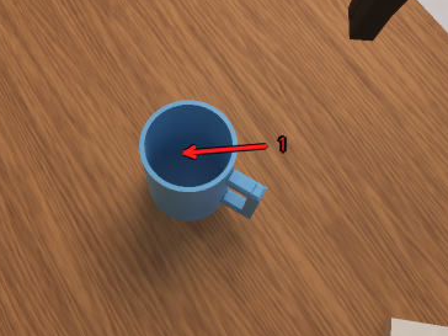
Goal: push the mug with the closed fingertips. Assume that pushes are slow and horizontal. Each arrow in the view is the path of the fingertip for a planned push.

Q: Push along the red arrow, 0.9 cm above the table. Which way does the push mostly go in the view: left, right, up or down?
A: left

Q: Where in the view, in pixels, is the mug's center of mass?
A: [195, 171]

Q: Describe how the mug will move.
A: It slides, and turns counterclockwise by about 25° (seen from above).
